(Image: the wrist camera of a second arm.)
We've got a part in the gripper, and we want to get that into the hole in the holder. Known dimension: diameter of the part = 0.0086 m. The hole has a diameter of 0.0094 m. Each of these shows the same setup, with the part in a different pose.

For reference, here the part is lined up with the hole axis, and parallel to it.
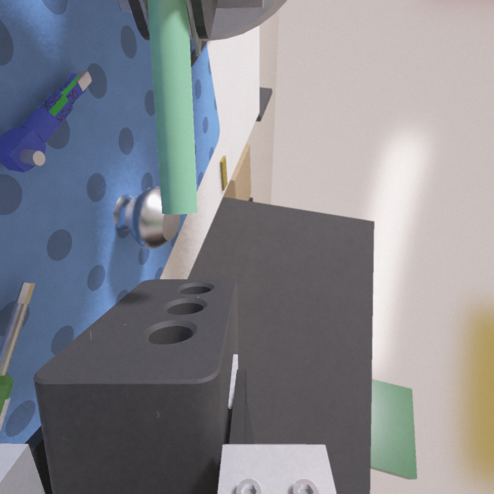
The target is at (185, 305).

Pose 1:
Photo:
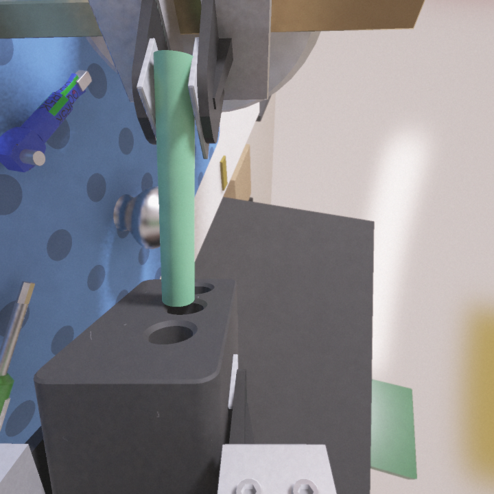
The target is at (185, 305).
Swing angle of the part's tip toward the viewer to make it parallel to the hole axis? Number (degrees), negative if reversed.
7

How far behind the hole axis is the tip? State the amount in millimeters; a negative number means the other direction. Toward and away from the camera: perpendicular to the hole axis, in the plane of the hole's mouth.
3.7

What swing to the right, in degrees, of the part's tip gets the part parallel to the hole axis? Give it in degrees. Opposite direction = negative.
2
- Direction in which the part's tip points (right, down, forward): [-0.06, 0.95, 0.31]

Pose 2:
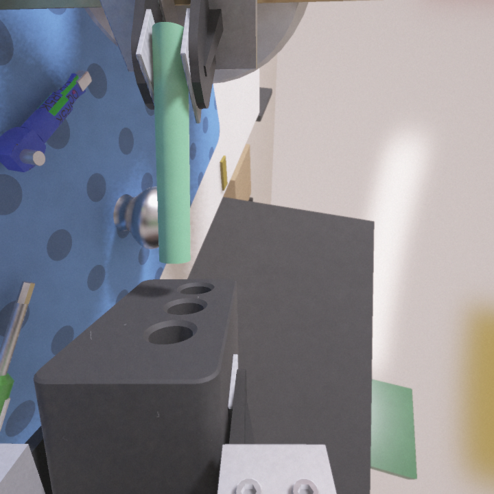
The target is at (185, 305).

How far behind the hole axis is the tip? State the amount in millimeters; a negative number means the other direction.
9.1

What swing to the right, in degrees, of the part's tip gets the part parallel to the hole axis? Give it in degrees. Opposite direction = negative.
2
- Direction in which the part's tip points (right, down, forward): [-0.03, 0.98, 0.20]

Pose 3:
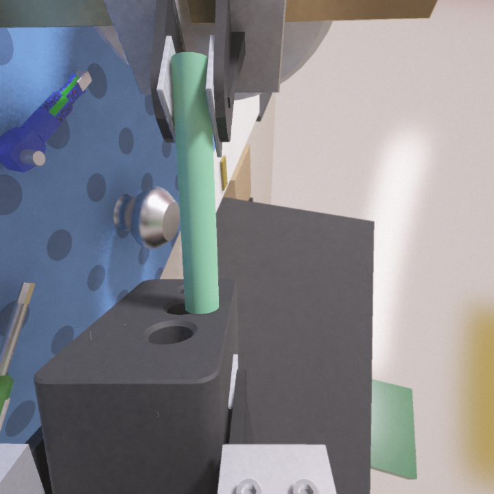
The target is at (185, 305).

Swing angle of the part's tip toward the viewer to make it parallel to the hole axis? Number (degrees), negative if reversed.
0

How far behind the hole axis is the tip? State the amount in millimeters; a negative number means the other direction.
-2.3

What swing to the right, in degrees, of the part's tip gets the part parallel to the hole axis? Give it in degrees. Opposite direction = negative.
0
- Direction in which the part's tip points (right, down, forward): [0.01, 0.98, 0.20]

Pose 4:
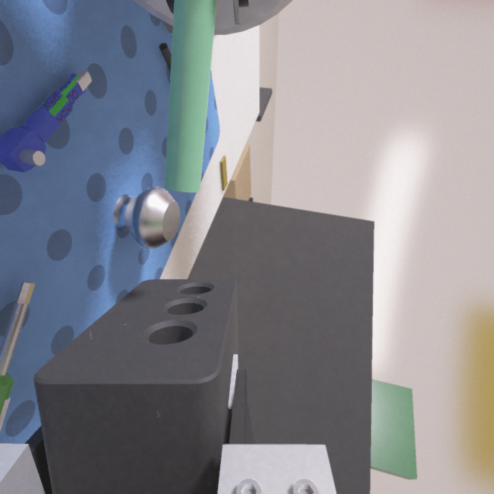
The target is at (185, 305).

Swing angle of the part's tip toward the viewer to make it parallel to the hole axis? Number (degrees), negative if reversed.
9

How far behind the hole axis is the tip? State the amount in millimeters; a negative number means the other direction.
1.5

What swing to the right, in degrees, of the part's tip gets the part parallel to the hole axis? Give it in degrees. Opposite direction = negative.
7
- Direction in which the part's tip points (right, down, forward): [-0.14, 0.94, 0.32]

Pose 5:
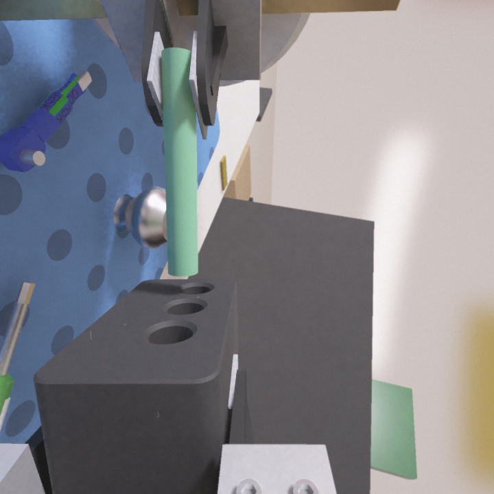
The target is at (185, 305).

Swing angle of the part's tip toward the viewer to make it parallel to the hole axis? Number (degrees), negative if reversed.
1

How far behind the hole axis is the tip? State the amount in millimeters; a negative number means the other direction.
11.5

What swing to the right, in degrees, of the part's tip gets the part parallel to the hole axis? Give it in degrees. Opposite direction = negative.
2
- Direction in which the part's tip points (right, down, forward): [-0.02, 0.98, 0.20]

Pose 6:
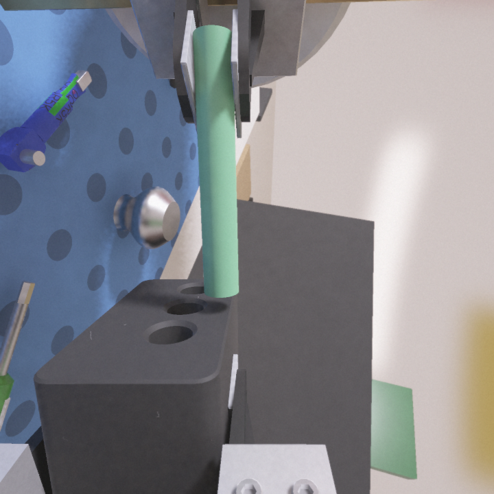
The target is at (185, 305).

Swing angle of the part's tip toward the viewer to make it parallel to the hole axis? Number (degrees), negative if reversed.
0

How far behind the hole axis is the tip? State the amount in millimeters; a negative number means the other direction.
-3.9

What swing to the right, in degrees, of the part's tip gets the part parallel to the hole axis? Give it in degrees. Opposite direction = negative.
0
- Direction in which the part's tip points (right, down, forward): [0.01, 0.98, 0.20]

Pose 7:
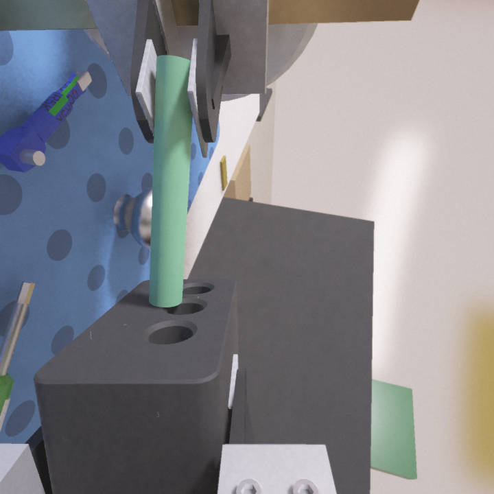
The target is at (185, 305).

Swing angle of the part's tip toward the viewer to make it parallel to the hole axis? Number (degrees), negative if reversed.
4

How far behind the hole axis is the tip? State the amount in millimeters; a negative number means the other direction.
3.7

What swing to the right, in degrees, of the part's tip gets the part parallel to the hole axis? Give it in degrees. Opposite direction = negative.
6
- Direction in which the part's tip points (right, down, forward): [-0.10, 0.97, 0.24]
